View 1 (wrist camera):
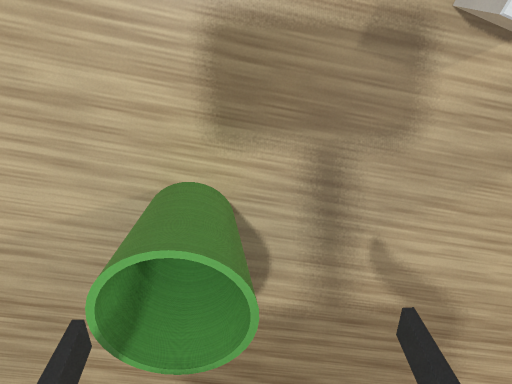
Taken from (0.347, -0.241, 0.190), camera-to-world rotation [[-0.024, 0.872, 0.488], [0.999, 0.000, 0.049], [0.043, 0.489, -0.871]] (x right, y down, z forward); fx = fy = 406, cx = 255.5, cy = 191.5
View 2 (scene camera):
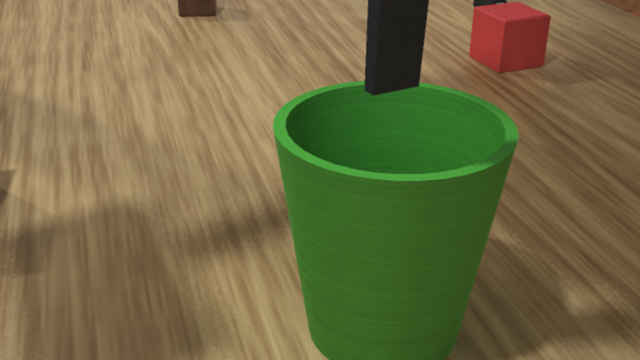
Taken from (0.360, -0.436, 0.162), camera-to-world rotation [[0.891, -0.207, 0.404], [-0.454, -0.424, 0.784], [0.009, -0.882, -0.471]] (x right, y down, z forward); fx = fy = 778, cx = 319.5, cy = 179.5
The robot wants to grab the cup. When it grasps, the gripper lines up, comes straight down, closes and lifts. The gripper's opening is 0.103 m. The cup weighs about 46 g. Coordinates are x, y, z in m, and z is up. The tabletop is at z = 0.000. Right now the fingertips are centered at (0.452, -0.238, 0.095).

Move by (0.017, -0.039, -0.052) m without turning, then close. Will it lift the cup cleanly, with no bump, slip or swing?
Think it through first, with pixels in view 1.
Open fingertips: (42, 269) and (269, 262)
Their height above the table: 0.043 m
Way in: clear.
The fingers overlap it by 0.029 m from their tips.
Width at the pads: 0.066 m
Once gripped, the pads press on it head-on.
Weight: about 46 g
Center of mass: (184, 258), 0.004 m horizontally from the middle of where it's gripped
The pads can hold that.
Answer: Yes

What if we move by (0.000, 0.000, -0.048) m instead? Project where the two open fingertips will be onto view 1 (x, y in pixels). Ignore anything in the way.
(123, 244) and (360, 237)

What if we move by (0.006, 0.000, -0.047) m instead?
(125, 257) and (359, 250)

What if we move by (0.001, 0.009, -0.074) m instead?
(154, 213) and (363, 207)

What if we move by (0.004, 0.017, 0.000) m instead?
(142, 340) and (445, 328)

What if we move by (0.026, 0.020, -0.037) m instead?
(172, 307) and (402, 299)

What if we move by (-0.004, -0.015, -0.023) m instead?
(65, 277) and (340, 268)
